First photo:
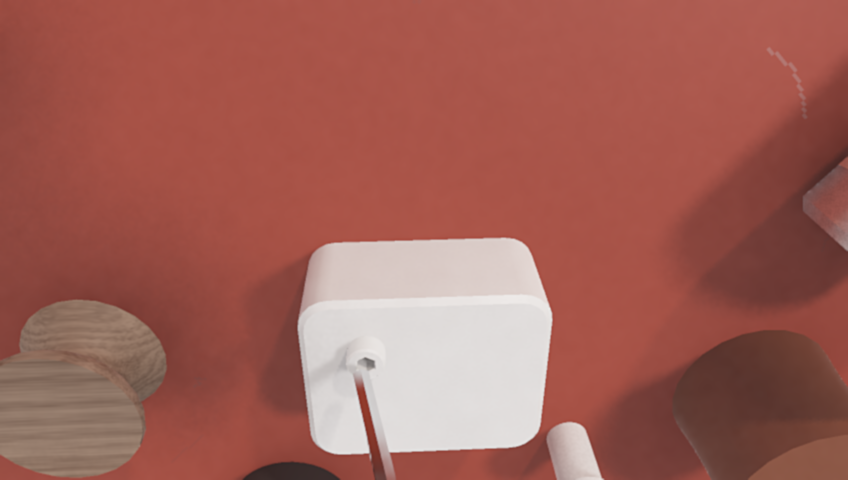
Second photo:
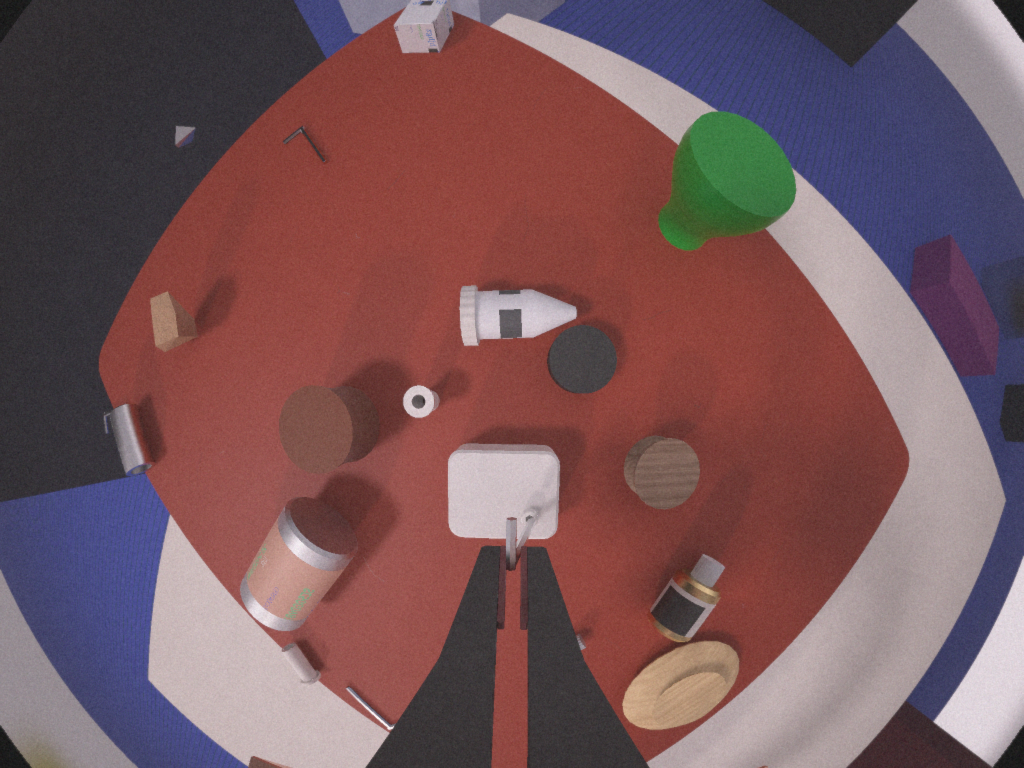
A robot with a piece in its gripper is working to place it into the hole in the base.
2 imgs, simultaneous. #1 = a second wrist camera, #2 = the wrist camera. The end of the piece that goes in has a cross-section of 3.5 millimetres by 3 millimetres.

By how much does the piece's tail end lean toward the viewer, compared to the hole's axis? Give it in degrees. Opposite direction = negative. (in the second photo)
1.7
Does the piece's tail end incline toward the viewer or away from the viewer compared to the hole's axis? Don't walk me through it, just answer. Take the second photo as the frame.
Toward
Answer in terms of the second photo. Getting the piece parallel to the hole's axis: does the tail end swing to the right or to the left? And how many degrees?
Right, 10.7 degrees
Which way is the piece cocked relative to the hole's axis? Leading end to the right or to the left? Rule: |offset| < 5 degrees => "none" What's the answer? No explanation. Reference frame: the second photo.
Right
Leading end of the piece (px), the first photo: (360,375)
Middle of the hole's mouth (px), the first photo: (365,365)
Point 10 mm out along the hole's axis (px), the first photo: (364,403)
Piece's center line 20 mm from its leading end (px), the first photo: (380,458)
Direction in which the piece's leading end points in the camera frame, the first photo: [-0.24, -0.50, 0.83]
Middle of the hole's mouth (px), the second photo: (529,519)
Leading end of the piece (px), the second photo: (532,521)
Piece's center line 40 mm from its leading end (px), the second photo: (513,558)
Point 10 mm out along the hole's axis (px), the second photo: (530,527)
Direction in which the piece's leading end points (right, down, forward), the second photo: [0.20, 0.03, 0.98]
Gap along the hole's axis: 3 mm
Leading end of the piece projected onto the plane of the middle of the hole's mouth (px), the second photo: (531,519)
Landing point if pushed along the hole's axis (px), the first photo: (361,365)
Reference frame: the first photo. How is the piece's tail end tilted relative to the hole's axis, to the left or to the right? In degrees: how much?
Right, 10.8 degrees
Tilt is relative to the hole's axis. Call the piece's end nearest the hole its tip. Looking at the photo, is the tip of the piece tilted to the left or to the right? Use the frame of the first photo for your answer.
To the left.
